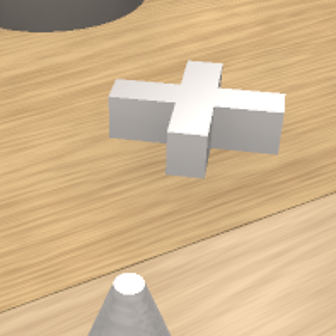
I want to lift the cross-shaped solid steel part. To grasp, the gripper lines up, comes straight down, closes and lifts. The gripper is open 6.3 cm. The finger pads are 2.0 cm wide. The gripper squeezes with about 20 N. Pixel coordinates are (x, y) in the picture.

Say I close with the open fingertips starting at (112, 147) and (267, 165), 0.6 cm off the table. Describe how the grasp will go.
It's held firmly, and lifts cleanly.
